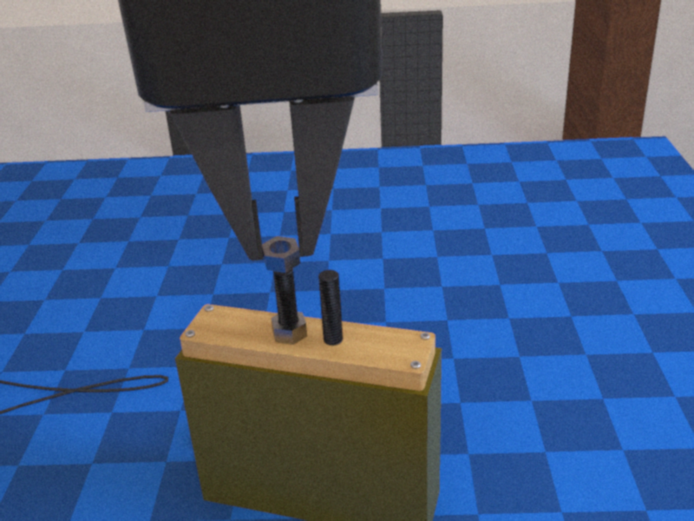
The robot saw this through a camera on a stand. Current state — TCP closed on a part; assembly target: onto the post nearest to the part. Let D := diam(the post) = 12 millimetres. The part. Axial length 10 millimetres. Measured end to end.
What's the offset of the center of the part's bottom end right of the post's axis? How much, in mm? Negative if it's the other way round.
0

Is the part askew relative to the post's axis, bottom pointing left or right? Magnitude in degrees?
Right, 0.4 degrees

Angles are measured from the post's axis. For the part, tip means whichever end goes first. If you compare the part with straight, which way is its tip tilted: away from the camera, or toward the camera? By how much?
Away from the camera, 5.5 degrees

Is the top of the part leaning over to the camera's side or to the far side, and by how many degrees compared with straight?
To the camera's side, 5.5 degrees.
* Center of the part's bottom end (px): (282, 261)
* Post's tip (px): (282, 269)
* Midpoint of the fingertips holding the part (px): (281, 256)
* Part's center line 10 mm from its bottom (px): (280, 247)
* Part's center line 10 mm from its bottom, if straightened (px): (280, 246)
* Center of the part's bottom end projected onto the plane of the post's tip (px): (282, 269)
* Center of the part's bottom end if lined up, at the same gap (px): (282, 261)
